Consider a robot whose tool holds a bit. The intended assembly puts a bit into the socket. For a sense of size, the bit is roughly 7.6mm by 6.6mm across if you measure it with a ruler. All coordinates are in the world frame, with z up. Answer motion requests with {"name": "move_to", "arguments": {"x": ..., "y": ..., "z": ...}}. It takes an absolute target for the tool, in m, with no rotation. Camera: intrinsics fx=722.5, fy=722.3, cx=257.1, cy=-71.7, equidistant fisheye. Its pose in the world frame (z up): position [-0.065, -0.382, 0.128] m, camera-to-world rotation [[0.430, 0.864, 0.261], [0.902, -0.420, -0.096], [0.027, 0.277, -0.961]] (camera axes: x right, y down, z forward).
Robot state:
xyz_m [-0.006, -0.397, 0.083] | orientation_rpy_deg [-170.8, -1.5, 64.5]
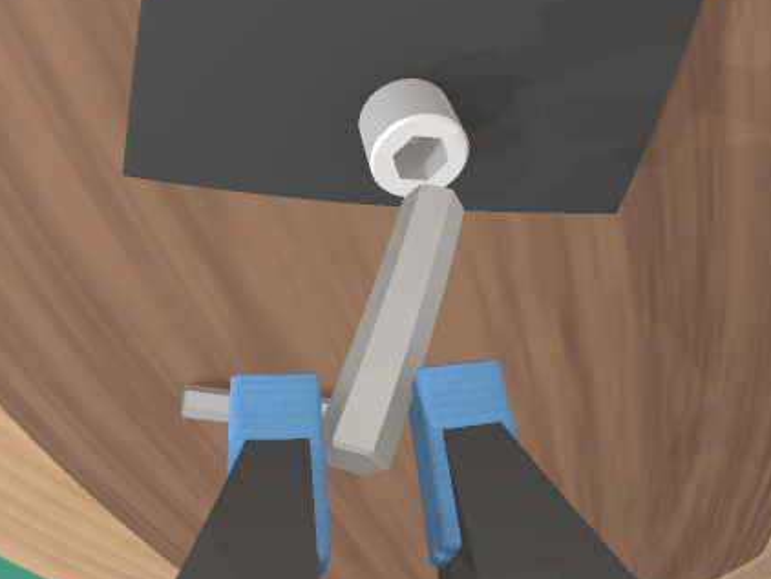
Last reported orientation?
[-170.8, -1.5, 64.5]
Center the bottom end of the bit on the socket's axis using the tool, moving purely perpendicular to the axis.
{"name": "move_to", "arguments": {"x": -0.006, "y": -0.397, "z": 0.083}}
